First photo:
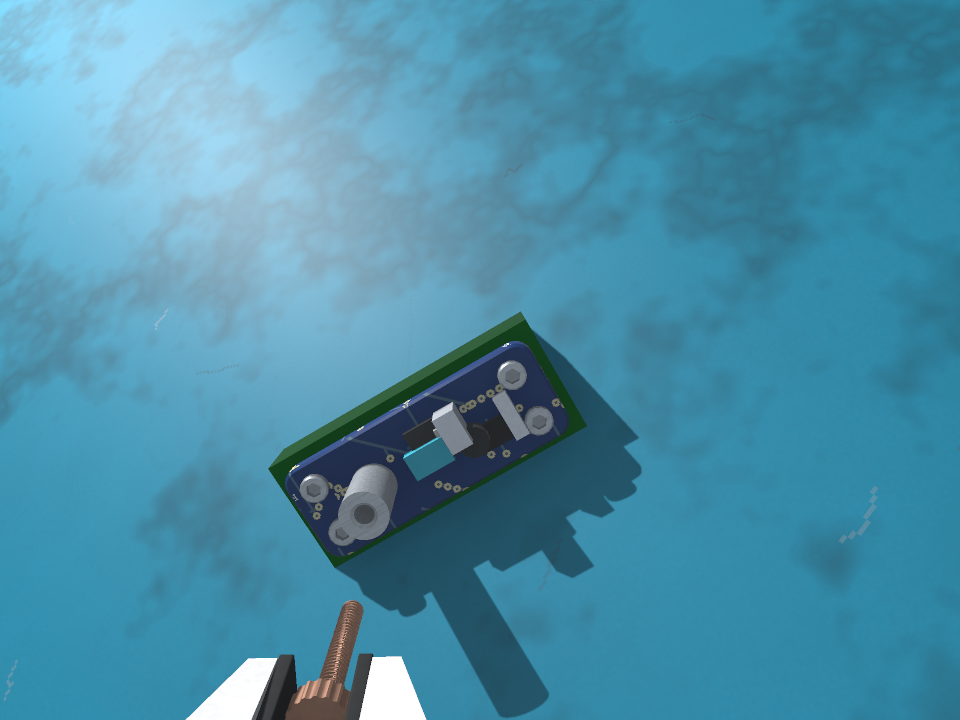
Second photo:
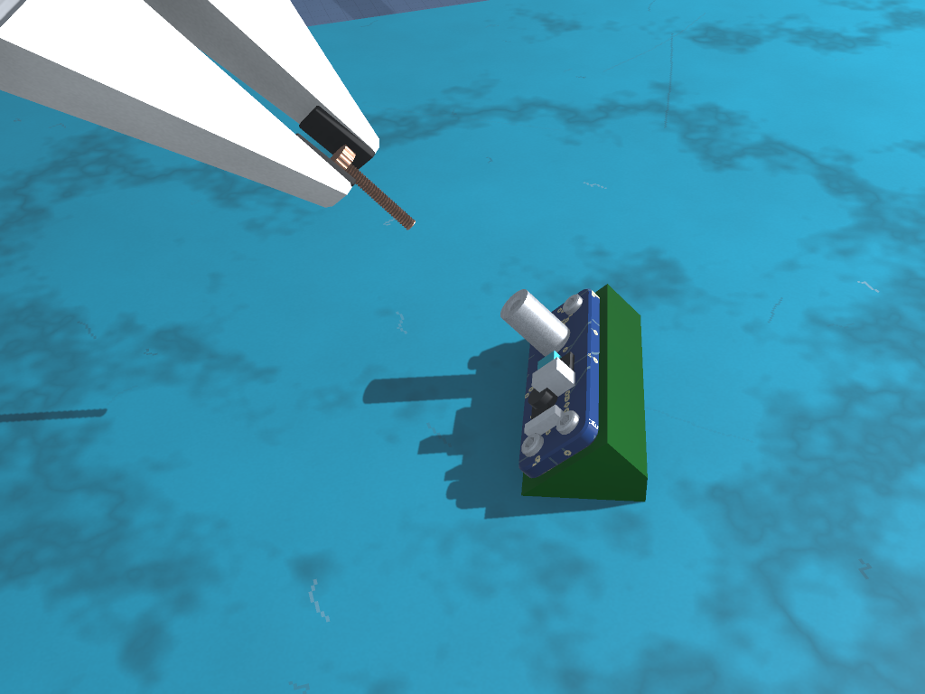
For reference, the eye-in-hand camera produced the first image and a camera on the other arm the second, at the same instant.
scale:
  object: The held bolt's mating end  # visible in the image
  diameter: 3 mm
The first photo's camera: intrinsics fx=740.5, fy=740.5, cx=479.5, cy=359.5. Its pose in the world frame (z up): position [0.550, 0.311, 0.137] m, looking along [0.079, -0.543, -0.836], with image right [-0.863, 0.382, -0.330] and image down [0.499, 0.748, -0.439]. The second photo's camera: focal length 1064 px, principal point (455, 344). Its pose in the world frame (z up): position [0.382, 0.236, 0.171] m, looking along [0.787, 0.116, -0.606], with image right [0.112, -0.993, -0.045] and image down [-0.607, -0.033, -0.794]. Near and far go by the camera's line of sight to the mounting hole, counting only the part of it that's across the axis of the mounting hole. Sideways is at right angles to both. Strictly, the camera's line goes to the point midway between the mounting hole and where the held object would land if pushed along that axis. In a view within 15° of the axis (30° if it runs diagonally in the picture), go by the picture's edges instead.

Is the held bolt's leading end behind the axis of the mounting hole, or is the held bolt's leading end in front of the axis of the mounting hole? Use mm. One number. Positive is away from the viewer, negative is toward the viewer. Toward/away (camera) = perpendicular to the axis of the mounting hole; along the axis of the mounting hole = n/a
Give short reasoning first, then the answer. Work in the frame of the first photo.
The first photo: tip at (352, 609), mounting hole at (363, 515)
The second photo: tip at (411, 225), mounting hole at (513, 303)
Let g be the gap along the axis, d the offset away from the first photo's camera, and s the offset to the right in the first photo
s ≈ 2.8 mm
In the first photo it looks 12.0 mm out along the axis: 0.4 g + 0.92 d - 0.02 s = 12.0
In the second photo it looks 29.4 mm out along the axis: 0.92 g + 0.37 d - 0.09 s = 29.4
Solving: g = 32.7 mm, d = -1.1 mm
Answer: -1.1
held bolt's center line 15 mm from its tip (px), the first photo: (332, 677)
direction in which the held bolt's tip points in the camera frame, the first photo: [-0.02, -0.18, 0.98]
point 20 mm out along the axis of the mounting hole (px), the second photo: (455, 250)
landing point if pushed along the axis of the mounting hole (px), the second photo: (509, 313)
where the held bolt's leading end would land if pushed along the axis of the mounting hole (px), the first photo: (380, 514)
